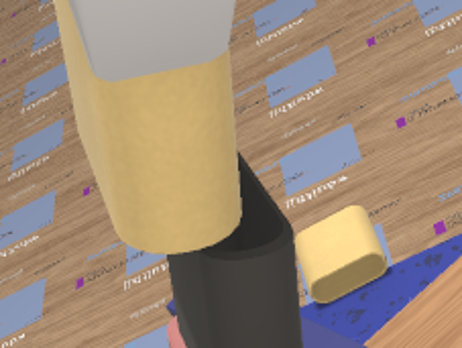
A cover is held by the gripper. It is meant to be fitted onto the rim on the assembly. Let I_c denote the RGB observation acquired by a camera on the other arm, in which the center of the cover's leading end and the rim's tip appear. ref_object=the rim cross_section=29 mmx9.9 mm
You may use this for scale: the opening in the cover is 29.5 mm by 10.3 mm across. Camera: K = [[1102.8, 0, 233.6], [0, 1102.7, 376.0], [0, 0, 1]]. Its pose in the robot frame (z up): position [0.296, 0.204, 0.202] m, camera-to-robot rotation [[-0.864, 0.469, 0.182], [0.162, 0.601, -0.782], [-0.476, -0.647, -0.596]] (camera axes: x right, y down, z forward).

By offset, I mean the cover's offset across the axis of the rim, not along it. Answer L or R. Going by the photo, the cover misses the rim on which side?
L
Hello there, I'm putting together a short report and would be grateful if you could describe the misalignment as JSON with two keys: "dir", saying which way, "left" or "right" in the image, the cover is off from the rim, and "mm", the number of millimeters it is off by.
{"dir": "left", "mm": 6}
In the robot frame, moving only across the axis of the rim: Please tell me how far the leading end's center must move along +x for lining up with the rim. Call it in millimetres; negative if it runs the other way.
-6
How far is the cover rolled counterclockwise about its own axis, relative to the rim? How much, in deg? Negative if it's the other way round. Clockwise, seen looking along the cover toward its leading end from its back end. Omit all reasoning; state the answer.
0
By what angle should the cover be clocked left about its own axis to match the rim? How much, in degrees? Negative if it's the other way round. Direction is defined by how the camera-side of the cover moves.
0
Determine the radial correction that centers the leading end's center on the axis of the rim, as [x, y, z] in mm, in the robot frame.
[-5.7, 0.8, -2.4]
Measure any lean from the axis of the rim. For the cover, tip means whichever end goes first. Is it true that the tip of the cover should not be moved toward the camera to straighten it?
No
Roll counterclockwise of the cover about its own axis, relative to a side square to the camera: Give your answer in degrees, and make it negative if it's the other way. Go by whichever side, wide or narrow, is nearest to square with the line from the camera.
9
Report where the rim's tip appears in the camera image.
(217, 193)
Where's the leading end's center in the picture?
(154, 168)
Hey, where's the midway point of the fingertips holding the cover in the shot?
(118, 14)
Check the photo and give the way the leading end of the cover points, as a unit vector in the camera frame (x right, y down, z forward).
[0.07, 0.73, 0.68]
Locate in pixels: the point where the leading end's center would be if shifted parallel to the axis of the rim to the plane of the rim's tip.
(159, 200)
